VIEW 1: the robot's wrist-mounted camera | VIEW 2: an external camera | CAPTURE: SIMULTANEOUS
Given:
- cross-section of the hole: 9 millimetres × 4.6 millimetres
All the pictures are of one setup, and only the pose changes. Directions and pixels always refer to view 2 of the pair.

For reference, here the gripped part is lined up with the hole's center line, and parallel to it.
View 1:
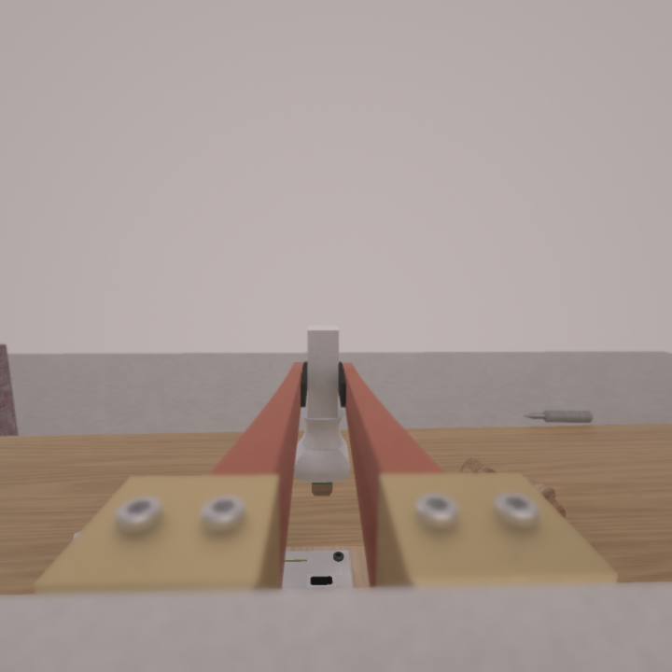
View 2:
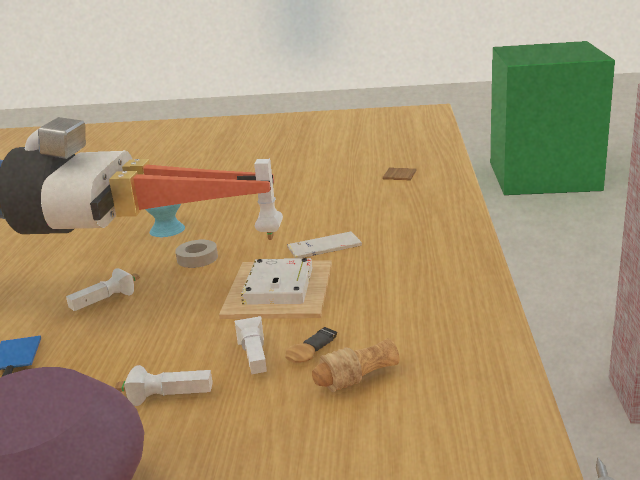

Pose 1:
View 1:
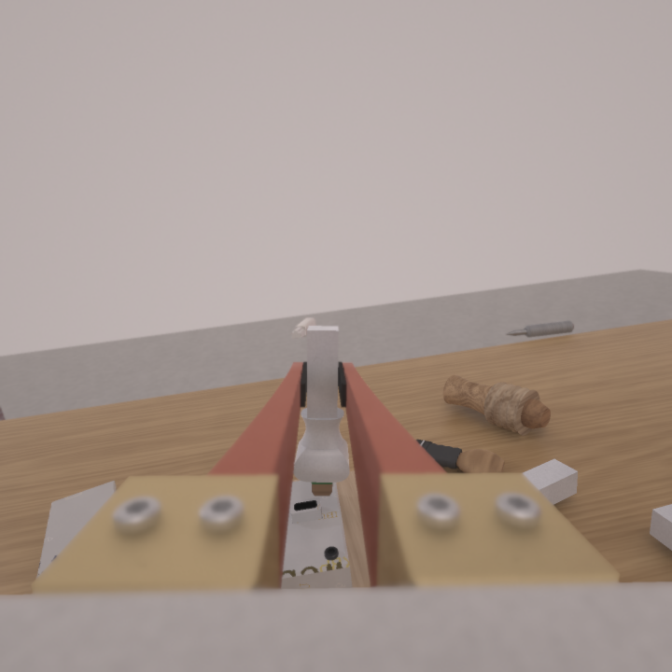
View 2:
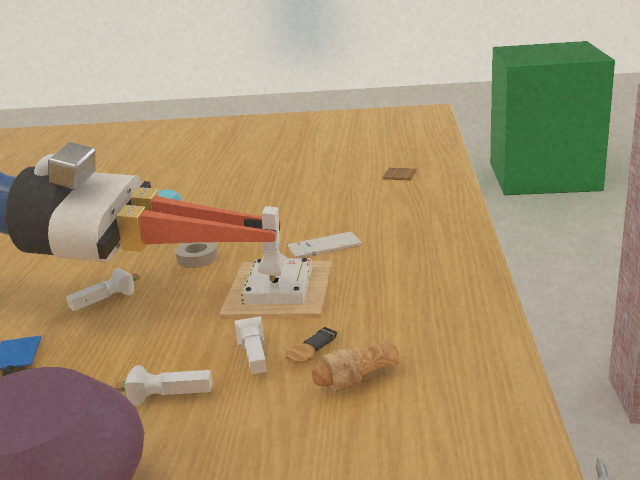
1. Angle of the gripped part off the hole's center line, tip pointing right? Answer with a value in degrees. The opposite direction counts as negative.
-3
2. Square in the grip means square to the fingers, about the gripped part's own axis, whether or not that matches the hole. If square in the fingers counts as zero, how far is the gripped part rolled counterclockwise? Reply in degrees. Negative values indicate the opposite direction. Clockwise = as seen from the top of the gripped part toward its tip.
-2
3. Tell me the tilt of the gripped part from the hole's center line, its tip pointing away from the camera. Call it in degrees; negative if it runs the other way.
8
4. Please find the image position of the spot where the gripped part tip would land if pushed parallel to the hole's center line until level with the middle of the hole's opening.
(273, 284)

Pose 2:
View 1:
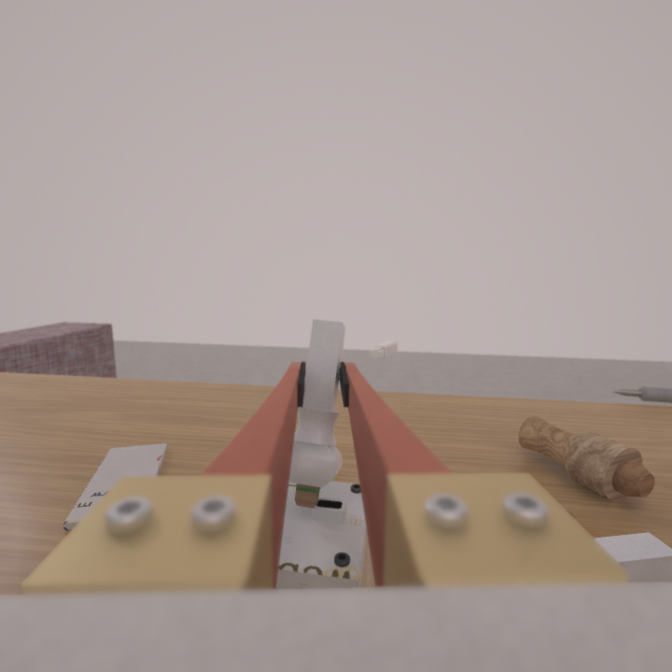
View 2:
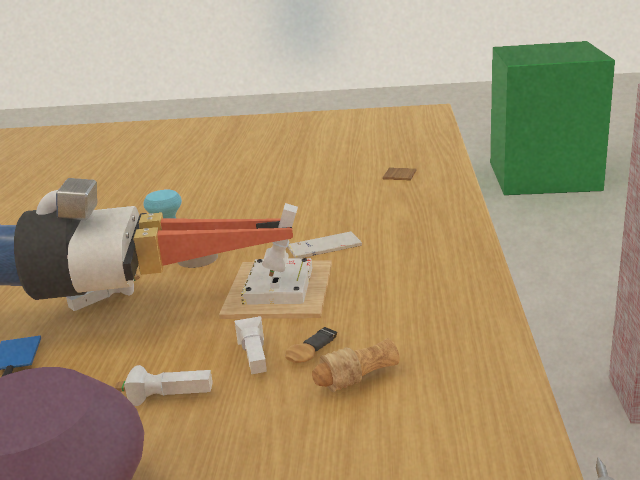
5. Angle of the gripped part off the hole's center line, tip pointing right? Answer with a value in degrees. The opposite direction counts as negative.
-19
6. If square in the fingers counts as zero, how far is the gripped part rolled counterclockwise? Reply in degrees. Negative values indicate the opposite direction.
-9
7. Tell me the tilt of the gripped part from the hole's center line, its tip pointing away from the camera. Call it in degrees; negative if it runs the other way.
8
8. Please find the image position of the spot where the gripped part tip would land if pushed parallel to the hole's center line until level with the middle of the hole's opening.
(271, 276)

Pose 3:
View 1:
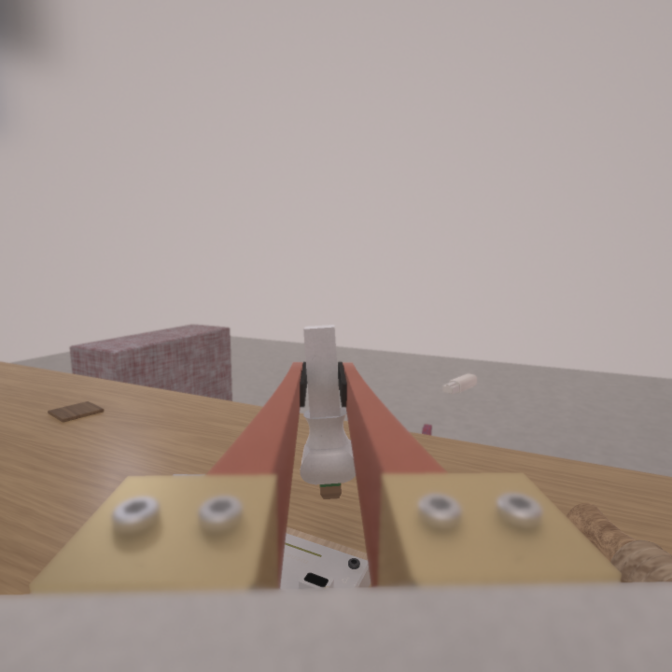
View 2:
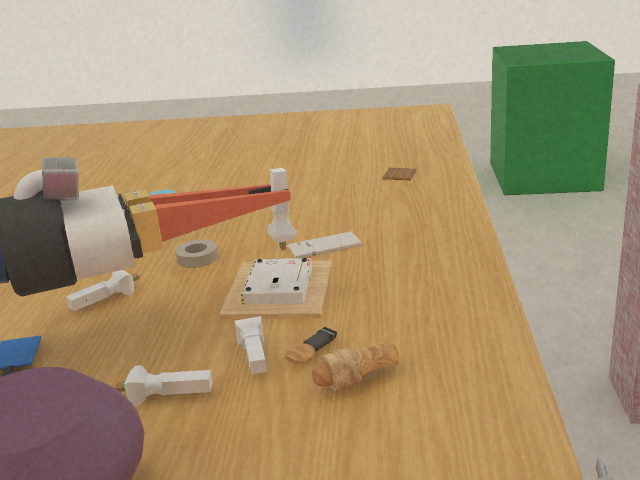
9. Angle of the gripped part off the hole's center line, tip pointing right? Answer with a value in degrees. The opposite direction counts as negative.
-2
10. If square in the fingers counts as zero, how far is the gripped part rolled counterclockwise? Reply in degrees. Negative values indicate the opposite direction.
-1
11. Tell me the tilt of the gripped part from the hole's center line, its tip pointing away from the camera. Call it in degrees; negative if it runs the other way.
-5
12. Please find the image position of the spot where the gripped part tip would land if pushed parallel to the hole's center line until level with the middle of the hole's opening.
(286, 280)

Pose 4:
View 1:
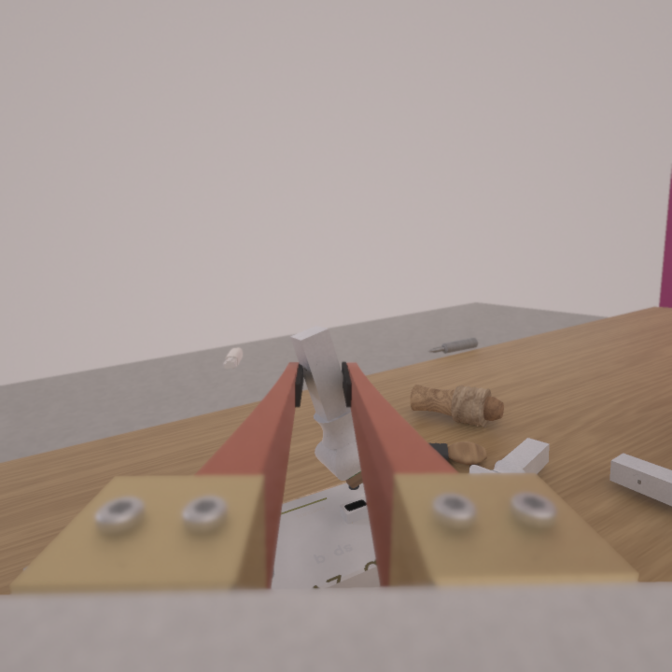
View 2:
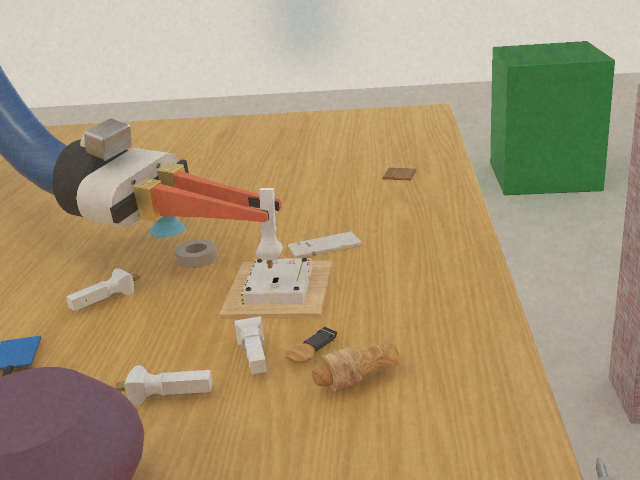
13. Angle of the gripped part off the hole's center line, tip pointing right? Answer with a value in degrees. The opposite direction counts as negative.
-4
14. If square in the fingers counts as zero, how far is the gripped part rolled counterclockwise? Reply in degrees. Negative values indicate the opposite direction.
26
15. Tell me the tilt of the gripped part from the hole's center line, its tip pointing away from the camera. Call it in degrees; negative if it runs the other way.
-12
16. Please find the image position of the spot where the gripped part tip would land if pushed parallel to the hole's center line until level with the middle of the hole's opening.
(271, 280)
